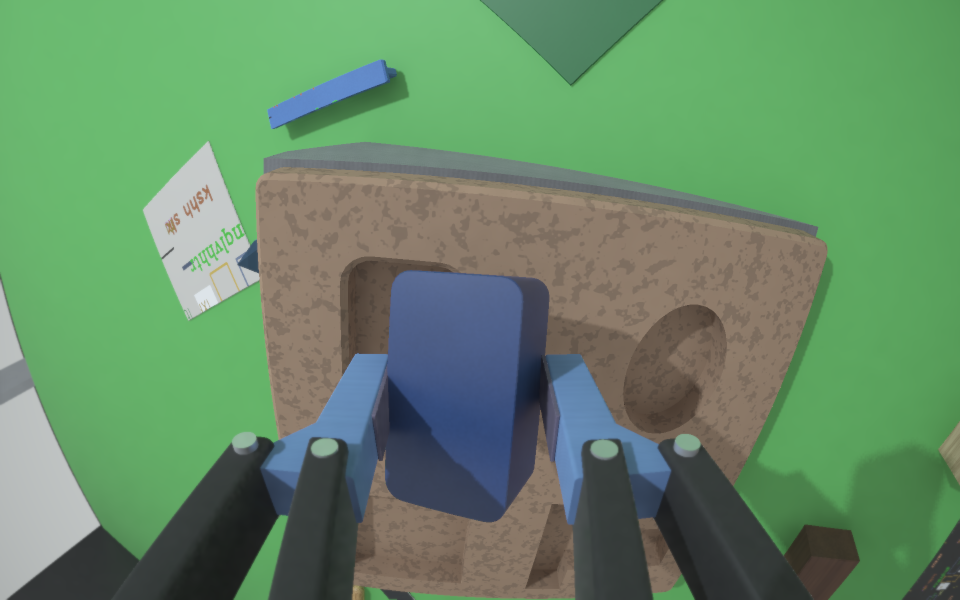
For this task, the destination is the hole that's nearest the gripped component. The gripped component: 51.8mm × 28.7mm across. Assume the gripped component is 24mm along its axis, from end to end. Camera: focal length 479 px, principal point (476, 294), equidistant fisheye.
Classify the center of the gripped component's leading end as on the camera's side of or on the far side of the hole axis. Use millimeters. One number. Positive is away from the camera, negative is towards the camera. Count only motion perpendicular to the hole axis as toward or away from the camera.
-12.3
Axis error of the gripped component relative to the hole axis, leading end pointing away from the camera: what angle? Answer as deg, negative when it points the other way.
18.1
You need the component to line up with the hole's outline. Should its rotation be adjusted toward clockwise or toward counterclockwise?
It should be adjusted toward clockwise.
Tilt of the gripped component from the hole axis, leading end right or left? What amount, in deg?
23.5° right
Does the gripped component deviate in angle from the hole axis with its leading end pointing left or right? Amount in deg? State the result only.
23.5° right
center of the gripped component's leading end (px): (486, 378)
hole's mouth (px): (401, 353)
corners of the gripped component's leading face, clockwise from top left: (440, 271), (551, 278), (532, 483), (430, 462)
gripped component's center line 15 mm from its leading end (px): (464, 391)
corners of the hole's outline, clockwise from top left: (346, 260), (464, 271), (449, 430), (350, 419)
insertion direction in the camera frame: [0.00, -0.38, 0.92]
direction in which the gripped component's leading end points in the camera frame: [0.35, -0.02, 0.94]
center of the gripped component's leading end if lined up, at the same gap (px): (387, 404)
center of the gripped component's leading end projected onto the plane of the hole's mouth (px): (485, 329)
